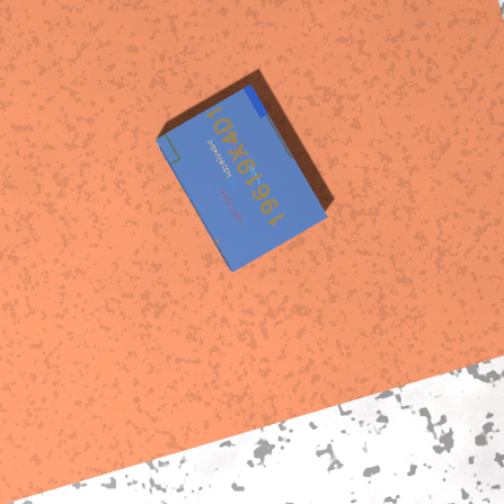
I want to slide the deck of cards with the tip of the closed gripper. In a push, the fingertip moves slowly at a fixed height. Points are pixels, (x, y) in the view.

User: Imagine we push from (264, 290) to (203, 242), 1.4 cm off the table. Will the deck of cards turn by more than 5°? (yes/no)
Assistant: yes

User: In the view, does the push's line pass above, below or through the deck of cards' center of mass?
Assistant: Below it

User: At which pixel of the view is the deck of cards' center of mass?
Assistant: (240, 178)

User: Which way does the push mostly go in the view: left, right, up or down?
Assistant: left
